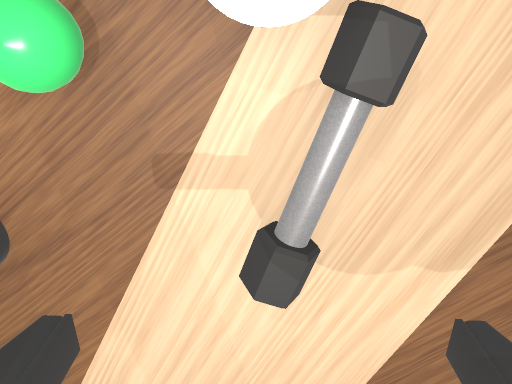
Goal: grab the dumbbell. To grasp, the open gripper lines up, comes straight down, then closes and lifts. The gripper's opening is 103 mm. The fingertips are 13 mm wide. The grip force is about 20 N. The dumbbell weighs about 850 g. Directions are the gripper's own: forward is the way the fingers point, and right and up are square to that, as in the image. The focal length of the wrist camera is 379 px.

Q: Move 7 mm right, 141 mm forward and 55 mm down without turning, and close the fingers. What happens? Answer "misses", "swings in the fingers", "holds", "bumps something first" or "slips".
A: slips

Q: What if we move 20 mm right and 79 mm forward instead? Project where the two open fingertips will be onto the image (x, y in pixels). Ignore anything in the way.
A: (195, 208) and (417, 210)

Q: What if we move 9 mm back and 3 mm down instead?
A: (62, 367) and (463, 373)

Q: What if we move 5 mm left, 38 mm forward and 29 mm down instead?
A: (120, 317) and (377, 321)

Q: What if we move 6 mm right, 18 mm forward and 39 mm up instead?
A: (100, 179) and (470, 181)
